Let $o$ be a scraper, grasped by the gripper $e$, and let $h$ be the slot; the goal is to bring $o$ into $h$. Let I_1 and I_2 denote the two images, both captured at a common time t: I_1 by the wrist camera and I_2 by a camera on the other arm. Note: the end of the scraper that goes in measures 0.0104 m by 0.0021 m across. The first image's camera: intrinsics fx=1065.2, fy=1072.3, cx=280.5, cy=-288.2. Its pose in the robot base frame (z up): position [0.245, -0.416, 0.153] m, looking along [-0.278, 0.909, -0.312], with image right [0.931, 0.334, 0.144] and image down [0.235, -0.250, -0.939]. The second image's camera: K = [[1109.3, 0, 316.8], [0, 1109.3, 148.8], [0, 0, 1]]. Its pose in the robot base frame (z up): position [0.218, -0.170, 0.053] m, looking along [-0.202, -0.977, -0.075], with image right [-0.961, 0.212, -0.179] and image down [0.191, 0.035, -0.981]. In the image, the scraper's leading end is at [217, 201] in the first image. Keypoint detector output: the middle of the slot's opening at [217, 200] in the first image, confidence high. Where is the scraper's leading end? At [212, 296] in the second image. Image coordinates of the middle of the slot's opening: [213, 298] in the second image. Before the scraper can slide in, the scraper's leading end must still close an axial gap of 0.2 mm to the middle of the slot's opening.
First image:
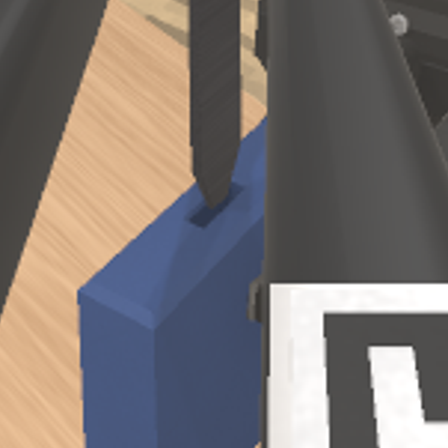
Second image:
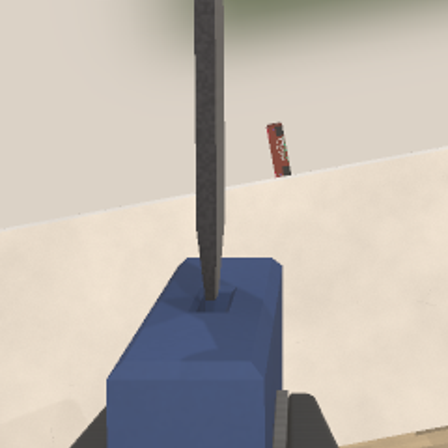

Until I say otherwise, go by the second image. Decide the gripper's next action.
It's lined up and straight, so guide it straight in.
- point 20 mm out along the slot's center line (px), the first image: [215, 83]
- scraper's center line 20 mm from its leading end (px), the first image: [215, 83]
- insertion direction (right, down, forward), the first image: [0.00, 0.98, 0.21]
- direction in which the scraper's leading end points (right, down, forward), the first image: [0.00, 0.98, 0.21]
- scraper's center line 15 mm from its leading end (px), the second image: [210, 158]
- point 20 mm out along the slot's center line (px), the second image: [212, 112]
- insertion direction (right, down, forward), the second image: [0.00, 1.00, 0.09]
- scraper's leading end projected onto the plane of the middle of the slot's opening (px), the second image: [212, 298]
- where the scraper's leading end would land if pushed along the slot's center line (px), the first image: [217, 201]
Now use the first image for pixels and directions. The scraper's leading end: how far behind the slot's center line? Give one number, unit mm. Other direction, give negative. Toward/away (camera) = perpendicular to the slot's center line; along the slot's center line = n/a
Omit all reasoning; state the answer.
0
